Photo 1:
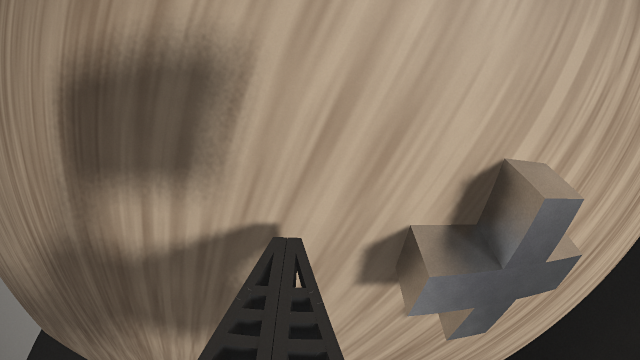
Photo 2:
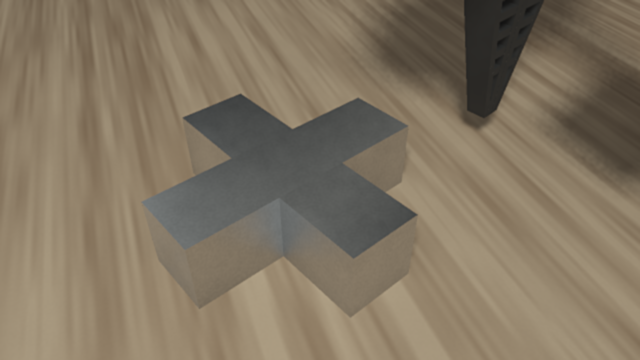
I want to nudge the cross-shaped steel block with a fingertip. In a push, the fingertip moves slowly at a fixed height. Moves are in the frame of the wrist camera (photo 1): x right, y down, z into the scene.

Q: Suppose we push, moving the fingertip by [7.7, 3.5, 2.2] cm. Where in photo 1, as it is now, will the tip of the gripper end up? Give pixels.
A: [462, 300]

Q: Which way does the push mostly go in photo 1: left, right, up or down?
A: right

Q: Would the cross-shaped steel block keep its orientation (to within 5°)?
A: No
